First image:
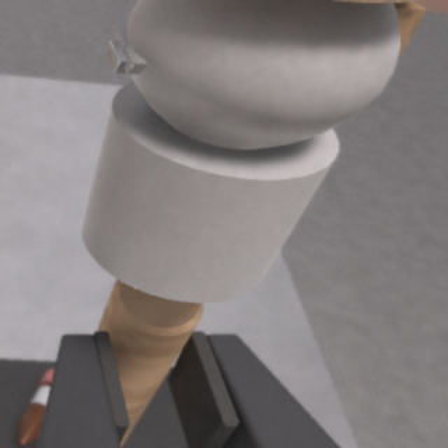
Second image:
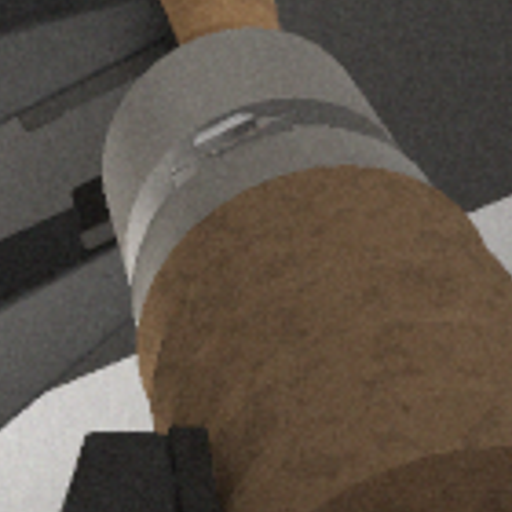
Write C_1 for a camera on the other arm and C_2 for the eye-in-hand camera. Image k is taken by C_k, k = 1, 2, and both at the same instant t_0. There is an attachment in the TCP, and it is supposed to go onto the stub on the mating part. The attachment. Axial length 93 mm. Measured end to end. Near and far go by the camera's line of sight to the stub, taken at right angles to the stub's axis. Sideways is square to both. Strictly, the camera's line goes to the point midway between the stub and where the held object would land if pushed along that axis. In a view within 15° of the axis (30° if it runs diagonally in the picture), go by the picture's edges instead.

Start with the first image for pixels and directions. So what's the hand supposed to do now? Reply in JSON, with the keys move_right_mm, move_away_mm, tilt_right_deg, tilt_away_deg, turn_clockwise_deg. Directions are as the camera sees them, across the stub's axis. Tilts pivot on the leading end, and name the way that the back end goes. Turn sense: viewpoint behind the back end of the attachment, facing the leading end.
{"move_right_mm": 1.7, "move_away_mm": 0.0, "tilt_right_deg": 2, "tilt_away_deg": -8, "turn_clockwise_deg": 0}
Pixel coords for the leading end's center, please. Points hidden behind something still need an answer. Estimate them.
(171, 241)
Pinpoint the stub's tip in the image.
(159, 295)
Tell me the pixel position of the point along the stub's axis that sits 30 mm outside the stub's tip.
(244, 120)
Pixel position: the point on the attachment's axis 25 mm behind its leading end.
(251, 48)
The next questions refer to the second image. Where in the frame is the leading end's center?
(233, 157)
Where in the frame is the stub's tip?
(226, 127)
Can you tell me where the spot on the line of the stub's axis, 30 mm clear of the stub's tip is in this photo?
(240, 271)
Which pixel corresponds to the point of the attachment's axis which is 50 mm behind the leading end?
(370, 452)
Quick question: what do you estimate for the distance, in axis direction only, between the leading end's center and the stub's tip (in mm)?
10.8 mm
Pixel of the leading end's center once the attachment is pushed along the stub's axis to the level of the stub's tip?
(228, 111)
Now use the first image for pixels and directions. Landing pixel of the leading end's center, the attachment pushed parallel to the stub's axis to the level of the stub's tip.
(148, 291)
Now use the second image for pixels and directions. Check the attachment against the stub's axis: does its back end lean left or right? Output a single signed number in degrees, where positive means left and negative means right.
-8.2
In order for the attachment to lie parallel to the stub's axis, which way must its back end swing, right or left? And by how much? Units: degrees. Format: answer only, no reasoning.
Left, 8.2 deg
